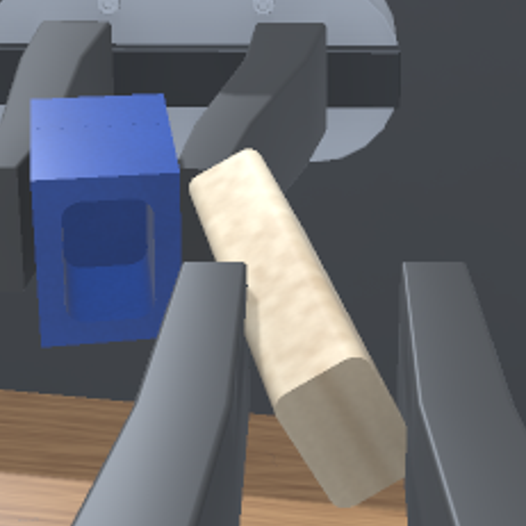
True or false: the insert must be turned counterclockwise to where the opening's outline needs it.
False

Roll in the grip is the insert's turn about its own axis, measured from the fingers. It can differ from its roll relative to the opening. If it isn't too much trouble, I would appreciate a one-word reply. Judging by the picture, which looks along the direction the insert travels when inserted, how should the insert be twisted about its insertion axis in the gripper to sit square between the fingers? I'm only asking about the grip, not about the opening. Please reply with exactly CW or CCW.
CW

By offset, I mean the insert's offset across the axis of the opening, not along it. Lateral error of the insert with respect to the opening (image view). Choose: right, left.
Right

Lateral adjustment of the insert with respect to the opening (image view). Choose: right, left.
Left

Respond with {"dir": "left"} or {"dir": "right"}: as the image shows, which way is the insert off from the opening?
{"dir": "right"}

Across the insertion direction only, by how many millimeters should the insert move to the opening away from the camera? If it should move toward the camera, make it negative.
+3.6 mm

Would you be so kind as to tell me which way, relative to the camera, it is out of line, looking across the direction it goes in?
Toward the camera

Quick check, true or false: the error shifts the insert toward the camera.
True

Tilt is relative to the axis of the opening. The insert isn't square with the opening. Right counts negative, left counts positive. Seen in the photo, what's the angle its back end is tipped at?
-4°

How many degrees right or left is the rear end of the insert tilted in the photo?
4° right.

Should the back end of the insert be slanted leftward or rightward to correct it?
It should be slanted leftward.
